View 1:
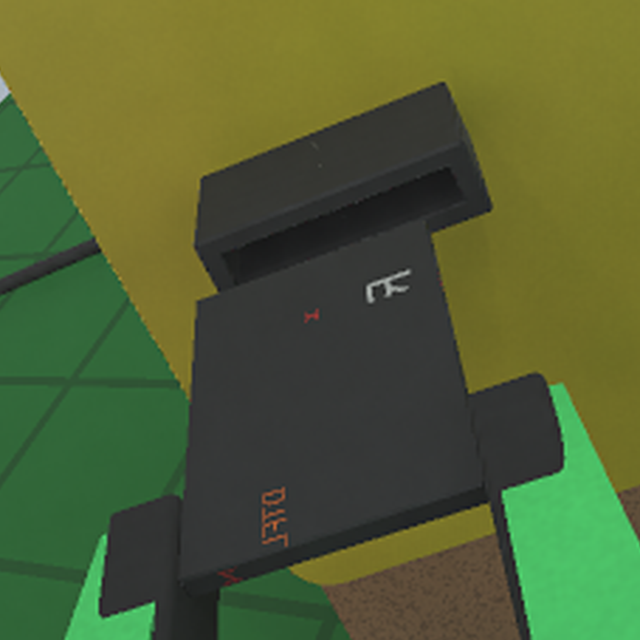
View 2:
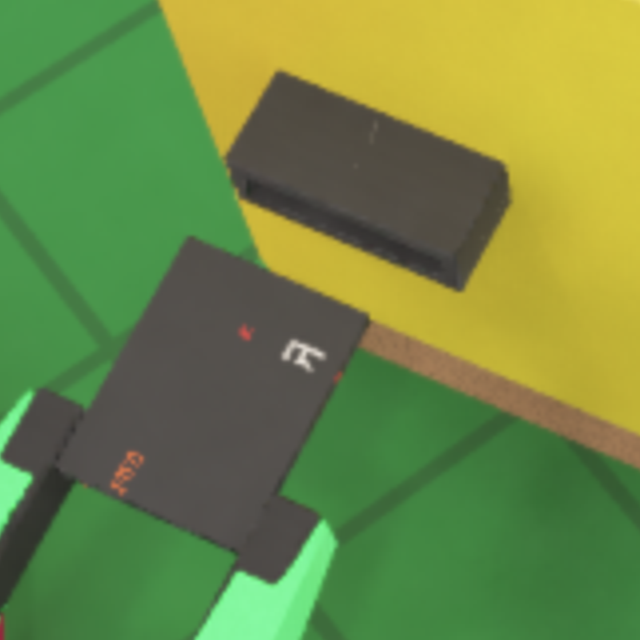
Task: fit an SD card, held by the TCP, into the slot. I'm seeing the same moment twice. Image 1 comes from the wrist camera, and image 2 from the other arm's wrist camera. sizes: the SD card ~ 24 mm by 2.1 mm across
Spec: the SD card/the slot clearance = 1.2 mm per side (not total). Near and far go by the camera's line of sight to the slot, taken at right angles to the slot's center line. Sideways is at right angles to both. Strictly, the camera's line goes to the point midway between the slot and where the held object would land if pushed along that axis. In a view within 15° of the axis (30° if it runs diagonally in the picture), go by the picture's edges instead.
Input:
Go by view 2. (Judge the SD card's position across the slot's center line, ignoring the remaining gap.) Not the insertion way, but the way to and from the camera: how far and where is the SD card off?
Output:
2.6 mm too close to the camera
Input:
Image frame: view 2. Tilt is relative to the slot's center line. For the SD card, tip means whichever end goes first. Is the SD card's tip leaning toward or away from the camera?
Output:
It's leaning toward the camera.
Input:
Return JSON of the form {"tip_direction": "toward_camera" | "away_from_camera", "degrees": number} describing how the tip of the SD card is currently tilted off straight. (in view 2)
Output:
{"tip_direction": "toward_camera", "degrees": 2}
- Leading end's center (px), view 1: [312, 267]
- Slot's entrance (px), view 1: [342, 229]
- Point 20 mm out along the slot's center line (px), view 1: [354, 353]
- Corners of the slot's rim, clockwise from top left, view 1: [221, 255], [449, 167], [465, 201], [238, 287]
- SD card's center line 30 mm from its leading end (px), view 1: [331, 520]
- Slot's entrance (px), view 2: [342, 227]
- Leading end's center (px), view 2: [280, 277]
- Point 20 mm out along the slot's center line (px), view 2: [263, 365]
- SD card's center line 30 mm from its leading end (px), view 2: [157, 497]
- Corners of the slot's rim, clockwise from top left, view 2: [242, 177], [438, 260], [442, 278], [250, 196]
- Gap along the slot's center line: 10.4 mm
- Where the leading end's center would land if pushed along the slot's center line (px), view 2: [321, 205]
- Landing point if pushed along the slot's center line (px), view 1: [309, 208]
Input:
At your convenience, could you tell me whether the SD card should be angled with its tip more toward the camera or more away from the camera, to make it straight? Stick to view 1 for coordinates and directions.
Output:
Away
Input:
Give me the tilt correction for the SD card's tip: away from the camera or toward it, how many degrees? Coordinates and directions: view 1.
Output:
Away from the camera, 2°
